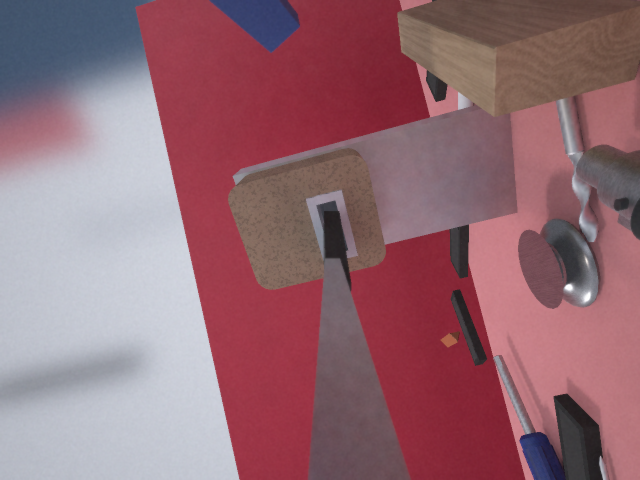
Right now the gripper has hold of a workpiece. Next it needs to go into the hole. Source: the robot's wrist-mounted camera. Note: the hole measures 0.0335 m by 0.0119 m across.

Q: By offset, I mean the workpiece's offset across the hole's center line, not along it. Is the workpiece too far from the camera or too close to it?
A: Too far from the camera, by 3.7 mm.
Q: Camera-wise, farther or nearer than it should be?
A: Farther
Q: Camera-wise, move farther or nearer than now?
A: Nearer
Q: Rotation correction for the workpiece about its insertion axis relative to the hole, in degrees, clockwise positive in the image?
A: -15
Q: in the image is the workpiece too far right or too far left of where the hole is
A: too far left
